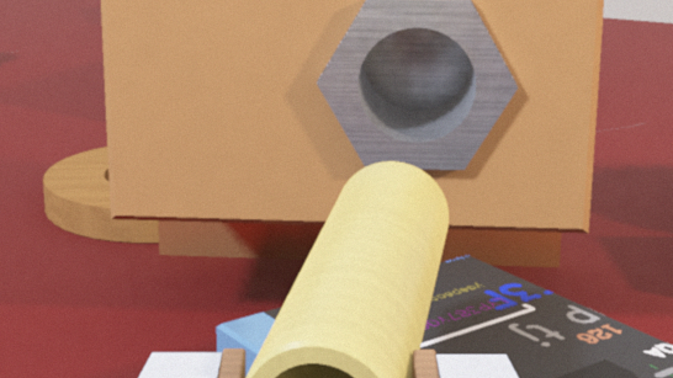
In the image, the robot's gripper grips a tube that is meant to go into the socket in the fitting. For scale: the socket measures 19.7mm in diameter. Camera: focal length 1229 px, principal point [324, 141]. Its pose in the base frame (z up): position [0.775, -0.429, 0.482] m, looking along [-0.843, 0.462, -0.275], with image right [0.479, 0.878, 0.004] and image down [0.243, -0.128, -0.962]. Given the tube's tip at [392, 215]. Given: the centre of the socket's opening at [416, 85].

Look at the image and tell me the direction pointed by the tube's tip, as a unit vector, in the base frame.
[-0.78, 0.62, 0.00]
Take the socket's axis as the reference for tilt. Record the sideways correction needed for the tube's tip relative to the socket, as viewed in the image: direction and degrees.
Left, 6°
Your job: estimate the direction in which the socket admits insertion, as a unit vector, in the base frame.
[-0.84, 0.54, 0.00]
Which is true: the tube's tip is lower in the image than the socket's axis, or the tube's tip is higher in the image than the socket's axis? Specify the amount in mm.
Lower, 8.2 mm
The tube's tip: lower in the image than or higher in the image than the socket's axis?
Lower
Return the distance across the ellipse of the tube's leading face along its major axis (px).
112 px
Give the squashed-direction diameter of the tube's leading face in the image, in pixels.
104 px
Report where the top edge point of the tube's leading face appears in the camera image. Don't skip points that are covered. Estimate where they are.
[393, 161]
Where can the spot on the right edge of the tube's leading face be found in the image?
[448, 218]
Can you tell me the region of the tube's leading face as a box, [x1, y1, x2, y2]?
[337, 161, 448, 267]
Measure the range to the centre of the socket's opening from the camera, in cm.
20.6 cm
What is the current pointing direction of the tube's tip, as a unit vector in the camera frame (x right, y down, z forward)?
[0.17, -0.27, 0.95]
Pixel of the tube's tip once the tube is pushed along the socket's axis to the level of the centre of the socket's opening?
[397, 132]
